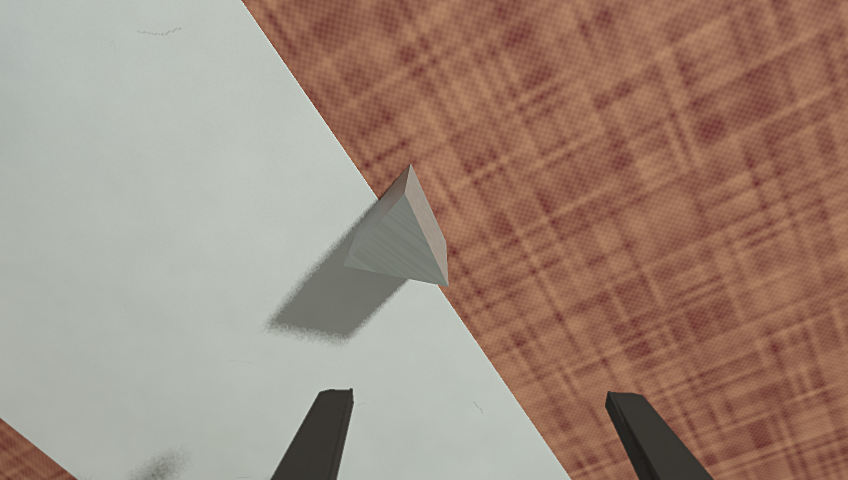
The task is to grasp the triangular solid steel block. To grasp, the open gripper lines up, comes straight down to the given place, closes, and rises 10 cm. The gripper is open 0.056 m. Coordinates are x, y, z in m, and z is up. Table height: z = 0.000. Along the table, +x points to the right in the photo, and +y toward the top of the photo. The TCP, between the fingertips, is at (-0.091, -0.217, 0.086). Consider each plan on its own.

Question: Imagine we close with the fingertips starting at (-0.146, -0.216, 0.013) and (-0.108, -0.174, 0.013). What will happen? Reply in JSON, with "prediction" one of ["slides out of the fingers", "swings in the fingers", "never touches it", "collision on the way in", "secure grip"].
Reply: {"prediction": "never touches it"}

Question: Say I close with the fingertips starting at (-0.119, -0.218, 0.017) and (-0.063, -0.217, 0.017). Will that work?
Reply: No
